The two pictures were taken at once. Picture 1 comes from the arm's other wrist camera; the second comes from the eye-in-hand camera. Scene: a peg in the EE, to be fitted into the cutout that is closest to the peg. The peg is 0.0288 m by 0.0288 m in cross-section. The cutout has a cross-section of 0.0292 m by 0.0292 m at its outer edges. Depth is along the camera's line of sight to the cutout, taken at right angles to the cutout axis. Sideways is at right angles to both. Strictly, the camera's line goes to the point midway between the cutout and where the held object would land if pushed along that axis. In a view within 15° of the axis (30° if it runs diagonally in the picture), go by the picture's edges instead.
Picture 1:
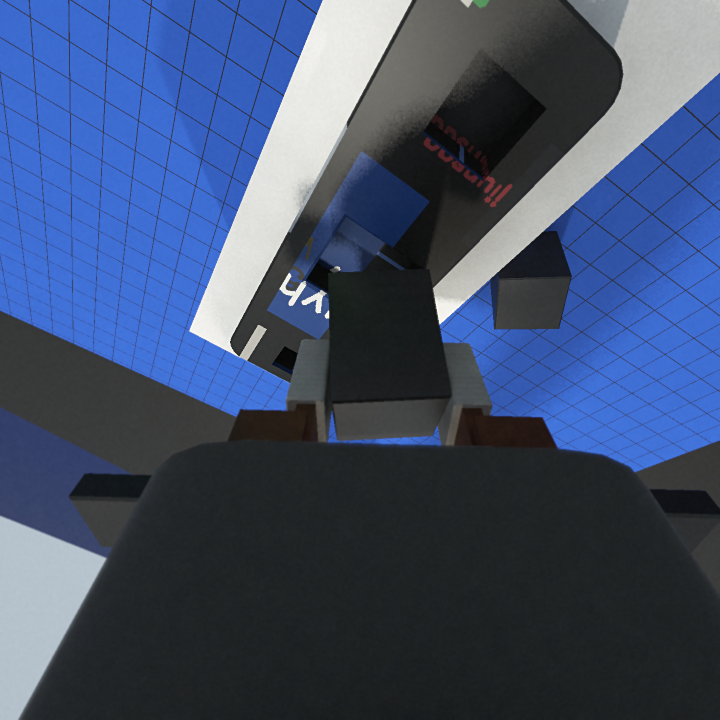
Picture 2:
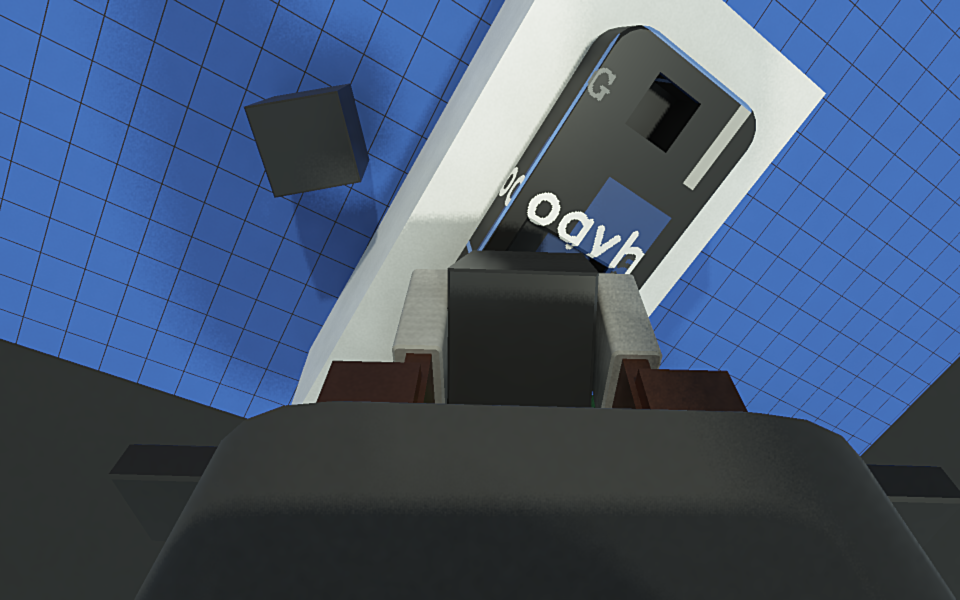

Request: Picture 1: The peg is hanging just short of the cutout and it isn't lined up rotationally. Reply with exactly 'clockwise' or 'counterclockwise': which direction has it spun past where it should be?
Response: counterclockwise
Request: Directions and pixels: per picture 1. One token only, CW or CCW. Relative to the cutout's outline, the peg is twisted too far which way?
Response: CCW
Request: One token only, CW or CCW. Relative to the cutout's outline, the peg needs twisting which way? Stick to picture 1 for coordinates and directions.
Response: CW
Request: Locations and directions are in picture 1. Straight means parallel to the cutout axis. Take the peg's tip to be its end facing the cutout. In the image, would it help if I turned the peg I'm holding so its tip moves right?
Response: Yes
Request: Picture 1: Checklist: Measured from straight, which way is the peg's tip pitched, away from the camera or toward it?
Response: The tip is pitched 12° toward the camera.
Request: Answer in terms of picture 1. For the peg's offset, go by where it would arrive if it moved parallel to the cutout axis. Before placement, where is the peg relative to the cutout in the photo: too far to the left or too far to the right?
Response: It's too far to the right.
